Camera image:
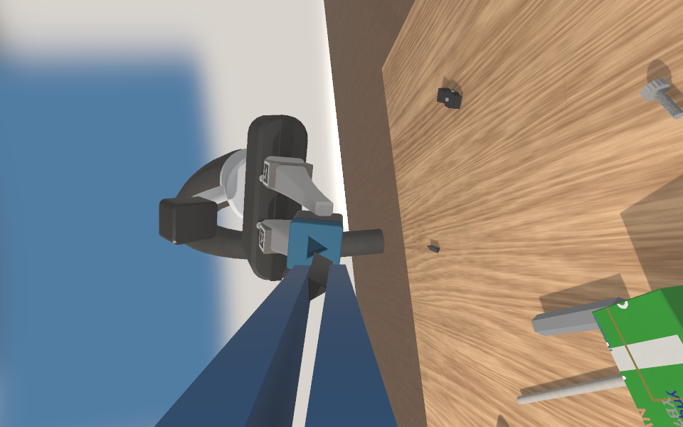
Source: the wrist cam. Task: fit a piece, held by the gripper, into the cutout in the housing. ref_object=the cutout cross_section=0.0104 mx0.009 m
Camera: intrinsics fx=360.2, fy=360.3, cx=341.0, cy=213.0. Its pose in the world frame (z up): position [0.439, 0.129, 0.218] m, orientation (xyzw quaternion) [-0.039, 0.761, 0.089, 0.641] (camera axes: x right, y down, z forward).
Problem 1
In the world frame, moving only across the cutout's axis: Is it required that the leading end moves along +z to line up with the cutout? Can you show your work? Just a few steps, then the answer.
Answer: Move right ≈ -3.8 mm, along [-0.17, 0.26, -0.95]
Move to the far side ≈ 0.8 mm, along [0.05, 0.96, 0.26]
z: -3.8 × -0.95 + 0.8 × 0.26 = 3.8 mm
Final answer: yes
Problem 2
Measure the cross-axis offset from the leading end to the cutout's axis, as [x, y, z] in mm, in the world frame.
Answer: [0.7, -0.2, 3.8]
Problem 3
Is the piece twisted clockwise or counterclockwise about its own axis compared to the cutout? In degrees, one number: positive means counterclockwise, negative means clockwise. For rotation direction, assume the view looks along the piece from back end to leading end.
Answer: 7
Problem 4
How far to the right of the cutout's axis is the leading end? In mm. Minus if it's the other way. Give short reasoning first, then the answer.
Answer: Leading end at (320,261), cutout at (314,247)
Gap along the axis ≈ 19.7 mm
Pushed straight in, it lands at (323,247)
Its miss has a component of 8.3 px right
Scale that way ≈ 2.2 px/mm
Offset = 8.3 / 2.2 = 3.8 mm
Final answer: 3.8
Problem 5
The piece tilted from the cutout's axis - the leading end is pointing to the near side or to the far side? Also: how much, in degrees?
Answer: 0 degrees
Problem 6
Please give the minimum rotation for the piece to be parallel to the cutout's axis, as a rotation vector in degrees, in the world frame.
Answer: [0, 0, 0]
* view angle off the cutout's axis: 17 degrees
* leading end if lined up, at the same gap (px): (311,261)
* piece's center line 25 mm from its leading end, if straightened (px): (316,285)
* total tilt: 0 degrees
